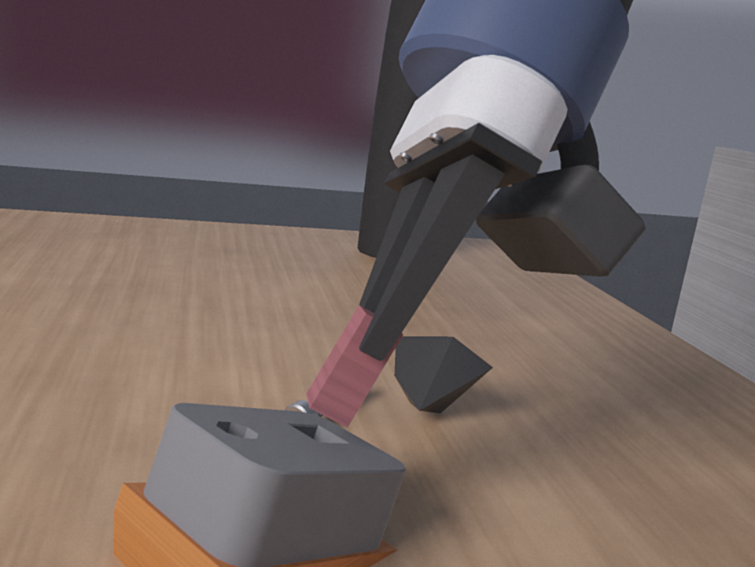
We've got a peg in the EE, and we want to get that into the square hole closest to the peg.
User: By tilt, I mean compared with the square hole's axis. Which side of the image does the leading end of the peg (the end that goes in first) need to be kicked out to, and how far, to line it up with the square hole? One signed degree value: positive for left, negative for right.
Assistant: -12°
